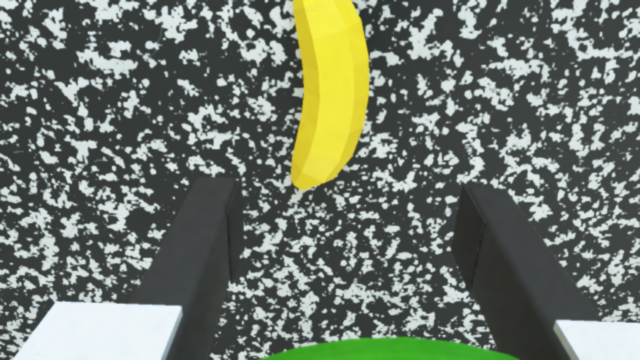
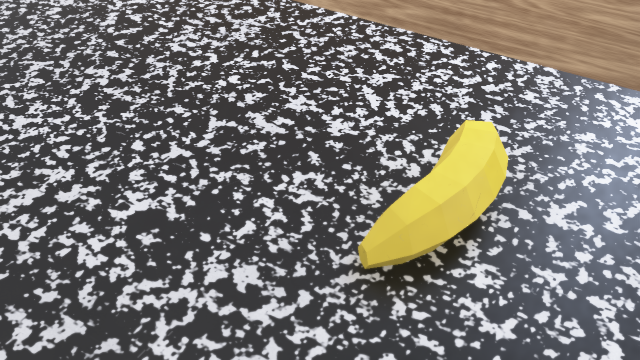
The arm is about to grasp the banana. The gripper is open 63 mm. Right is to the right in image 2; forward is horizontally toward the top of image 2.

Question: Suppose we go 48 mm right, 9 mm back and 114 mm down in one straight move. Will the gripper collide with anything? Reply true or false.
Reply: true
